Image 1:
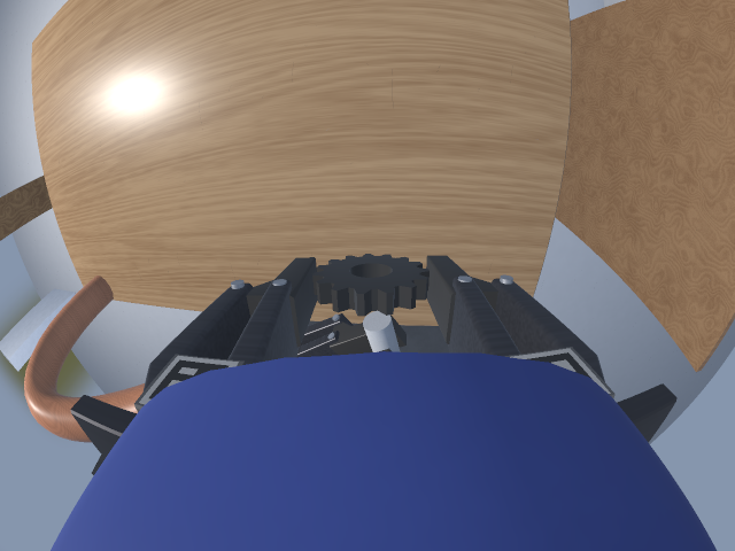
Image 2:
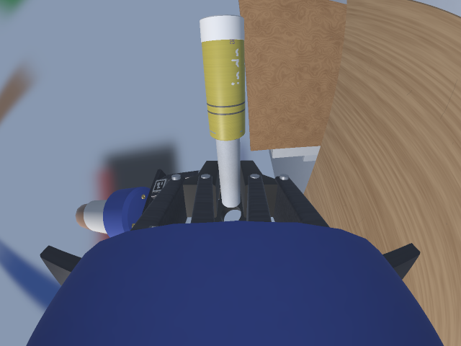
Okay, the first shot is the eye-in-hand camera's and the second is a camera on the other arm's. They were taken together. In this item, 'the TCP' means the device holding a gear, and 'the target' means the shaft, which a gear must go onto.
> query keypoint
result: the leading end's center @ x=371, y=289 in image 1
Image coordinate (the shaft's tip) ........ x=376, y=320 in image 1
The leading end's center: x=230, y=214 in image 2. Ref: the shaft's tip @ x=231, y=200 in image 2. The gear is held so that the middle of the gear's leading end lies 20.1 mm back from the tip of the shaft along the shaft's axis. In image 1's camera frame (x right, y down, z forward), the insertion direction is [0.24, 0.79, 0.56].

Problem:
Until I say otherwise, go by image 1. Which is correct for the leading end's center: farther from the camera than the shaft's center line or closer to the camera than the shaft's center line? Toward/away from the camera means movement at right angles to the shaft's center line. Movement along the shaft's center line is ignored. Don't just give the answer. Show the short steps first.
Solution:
Image 1: leading end at x=371, y=289, shaft at x=376, y=320
Image 2: leading end at x=230, y=214, shaft at x=231, y=200
Let g be the gap along the axis, d the offset away from image 1's camera, and s the offset to the right in image 1
s ≈ 1.9 mm
In image 1 it looks 13.6 mm out along the axis: 0.73 g + 0.68 d - 0.01 s = 13.6
In image 2 it looks -0.9 mm across the axis (right is positive): 0.96 d + 0.3 s = -0.9
Solving: g = 20.1 mm, d = -1.5 mm
So: closer
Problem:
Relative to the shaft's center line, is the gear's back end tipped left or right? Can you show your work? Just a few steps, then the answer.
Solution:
Leading end at x=371, y=289
10 mm back along its center line: x=370, y=267
If it were straight, that would be at x=365, y=270
The difference has a component of 6.2 px right
At about 2.41 px/mm, that's 6.2 / 2.41 = 2.6 mm
Its back end leans asin(2.6 / 10) = 15° that way, so its leading end points left
So: right
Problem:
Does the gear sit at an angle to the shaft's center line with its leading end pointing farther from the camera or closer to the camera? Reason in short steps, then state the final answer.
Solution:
Leading end at x=371, y=289
10 mm back along its center line: x=370, y=267
If it were straight, that would be at x=365, y=270
The difference has a component of 2.7 px farther from the camera
At about 1.3 px/mm, that's 2.7 / 1.3 = 2.1 mm
Its back end leans asin(2.1 / 10) = 12° that way, so its leading end points closer to the camera
So: closer
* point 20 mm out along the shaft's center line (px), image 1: x=366, y=288
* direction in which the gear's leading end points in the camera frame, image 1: [0.02, 0.94, 0.35]
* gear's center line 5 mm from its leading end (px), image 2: x=232, y=217
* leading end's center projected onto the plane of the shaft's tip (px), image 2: x=229, y=198
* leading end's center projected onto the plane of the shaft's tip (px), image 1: x=381, y=321
